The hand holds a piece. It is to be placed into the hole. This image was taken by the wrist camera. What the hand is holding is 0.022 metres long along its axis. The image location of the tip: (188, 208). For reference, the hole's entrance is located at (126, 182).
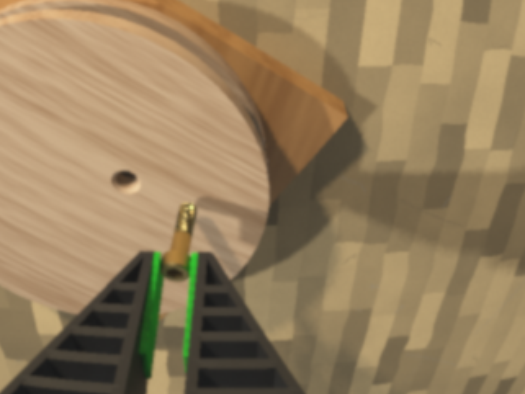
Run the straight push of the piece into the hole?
No. Tilt the piece's rear end 4 degrees right and 8 degrees toward the camera, pivoting on its tip. Move the piece 18 mm left and 2 mm toward the camera. Then guide it straight in.
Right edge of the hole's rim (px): (137, 184)
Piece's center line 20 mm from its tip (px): (176, 267)
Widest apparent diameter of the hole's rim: 23 px
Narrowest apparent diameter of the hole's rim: 18 px
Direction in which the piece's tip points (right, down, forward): [0.09, -0.56, 0.83]
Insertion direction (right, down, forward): [0.00, -0.46, 0.89]
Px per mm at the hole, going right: 3.7
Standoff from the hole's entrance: 3 mm
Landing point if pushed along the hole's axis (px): (189, 200)
